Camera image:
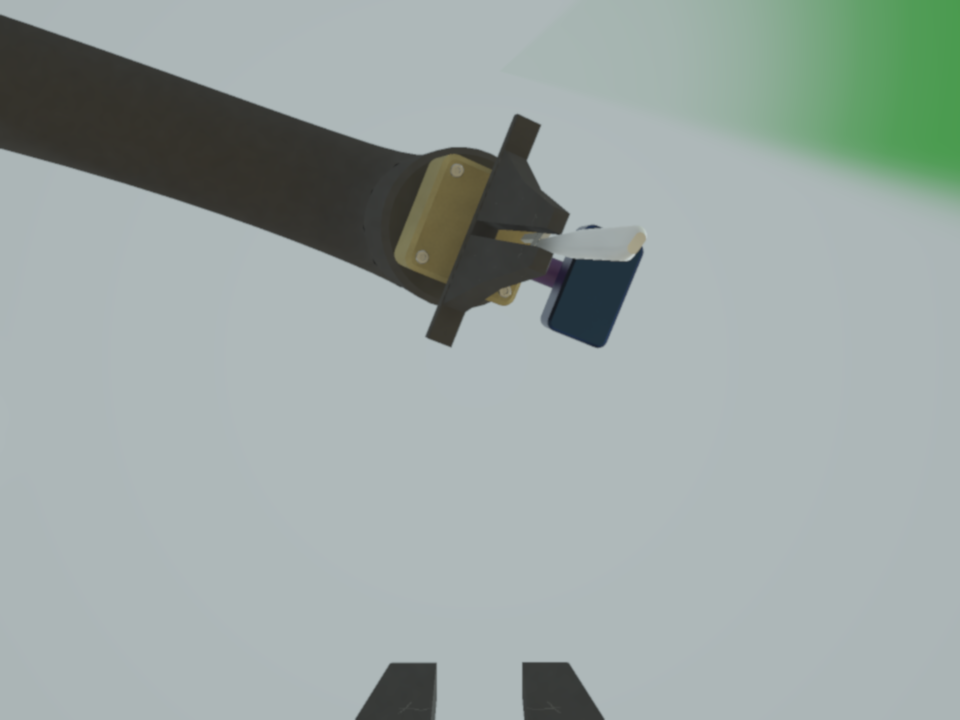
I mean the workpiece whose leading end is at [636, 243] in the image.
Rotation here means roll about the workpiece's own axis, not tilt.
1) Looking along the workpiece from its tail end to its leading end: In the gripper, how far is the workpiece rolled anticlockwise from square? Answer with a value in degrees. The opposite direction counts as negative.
15
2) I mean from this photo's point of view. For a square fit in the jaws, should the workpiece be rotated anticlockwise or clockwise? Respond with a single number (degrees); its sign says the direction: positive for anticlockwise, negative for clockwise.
15
